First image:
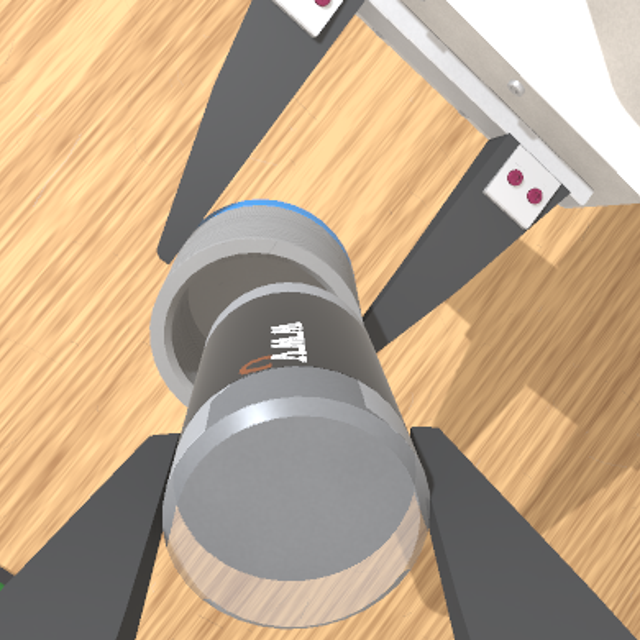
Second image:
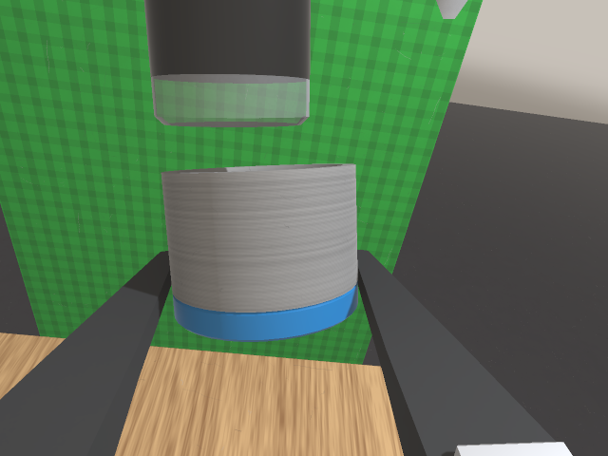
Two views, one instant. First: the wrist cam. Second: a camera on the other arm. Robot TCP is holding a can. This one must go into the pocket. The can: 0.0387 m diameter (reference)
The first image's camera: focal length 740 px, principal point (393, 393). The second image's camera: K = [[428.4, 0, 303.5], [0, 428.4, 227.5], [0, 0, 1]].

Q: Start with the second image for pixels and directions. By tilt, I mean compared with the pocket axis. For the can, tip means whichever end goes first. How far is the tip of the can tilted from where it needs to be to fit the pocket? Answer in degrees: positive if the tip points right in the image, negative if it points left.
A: -2°
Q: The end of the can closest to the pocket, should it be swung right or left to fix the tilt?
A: It should be swung right.
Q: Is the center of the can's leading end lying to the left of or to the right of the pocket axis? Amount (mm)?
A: 6.2 mm left
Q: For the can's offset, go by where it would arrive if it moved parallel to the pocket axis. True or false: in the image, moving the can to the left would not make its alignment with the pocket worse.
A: False
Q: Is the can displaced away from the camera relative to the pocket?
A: No
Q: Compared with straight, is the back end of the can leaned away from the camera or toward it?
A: Toward the camera
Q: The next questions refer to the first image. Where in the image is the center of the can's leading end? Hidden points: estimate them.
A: (289, 362)
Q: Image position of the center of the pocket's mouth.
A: (259, 342)
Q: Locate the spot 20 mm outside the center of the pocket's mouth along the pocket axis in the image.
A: (254, 379)
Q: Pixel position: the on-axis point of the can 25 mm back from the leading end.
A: (292, 403)
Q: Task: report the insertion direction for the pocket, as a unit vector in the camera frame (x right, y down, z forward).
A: [-0.11, -0.47, 0.88]
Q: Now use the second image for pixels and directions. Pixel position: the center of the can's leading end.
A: (234, 124)
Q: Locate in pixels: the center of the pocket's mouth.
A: (260, 167)
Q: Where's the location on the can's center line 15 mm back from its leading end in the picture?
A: (231, 61)
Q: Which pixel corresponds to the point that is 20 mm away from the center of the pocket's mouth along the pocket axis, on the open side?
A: (256, 91)
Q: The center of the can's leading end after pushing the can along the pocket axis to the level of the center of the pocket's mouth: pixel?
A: (237, 169)
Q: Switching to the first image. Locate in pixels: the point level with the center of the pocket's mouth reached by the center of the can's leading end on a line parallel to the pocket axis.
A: (290, 342)
